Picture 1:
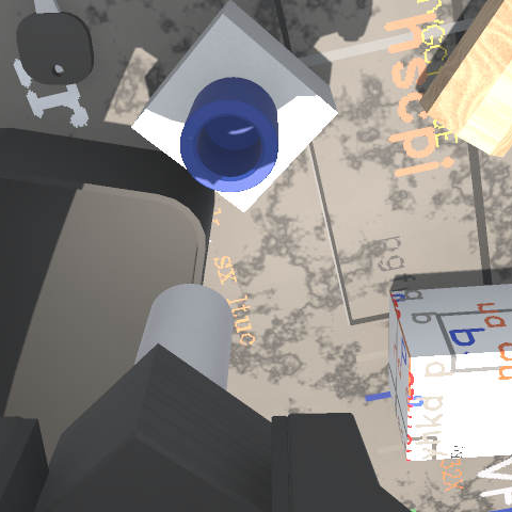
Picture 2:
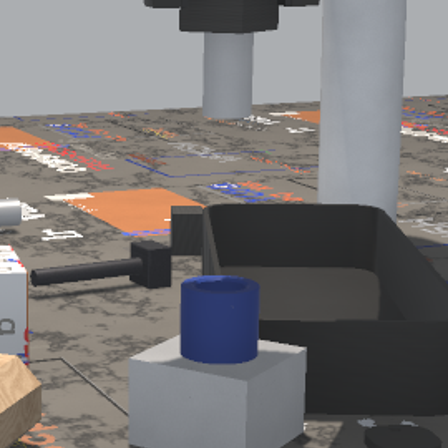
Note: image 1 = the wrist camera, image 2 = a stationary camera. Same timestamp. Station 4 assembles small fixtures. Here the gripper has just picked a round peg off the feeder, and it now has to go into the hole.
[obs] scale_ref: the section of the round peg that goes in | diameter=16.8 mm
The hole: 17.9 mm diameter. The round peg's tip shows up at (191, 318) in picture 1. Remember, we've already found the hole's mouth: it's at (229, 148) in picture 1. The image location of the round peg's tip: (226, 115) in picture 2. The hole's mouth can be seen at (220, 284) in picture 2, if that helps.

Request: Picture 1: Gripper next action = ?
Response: Move the round peg 1 mm right and 16 mm closer to the camera. Then guide it straight in.
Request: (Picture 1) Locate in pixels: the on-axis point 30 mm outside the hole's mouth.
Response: (220, 194)
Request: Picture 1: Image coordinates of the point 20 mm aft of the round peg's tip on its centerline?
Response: (177, 388)
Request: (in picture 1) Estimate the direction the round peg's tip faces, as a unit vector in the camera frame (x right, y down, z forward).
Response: [-0.02, -0.42, 0.91]
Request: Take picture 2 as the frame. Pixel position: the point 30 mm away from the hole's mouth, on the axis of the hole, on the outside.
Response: (222, 198)
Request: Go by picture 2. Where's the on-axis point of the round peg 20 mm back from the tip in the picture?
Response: (228, 57)
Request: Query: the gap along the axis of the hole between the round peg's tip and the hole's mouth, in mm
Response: 56
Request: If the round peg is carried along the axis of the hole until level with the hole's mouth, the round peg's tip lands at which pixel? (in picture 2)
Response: (222, 273)
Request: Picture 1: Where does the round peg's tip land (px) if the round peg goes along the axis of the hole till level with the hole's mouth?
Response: (215, 199)
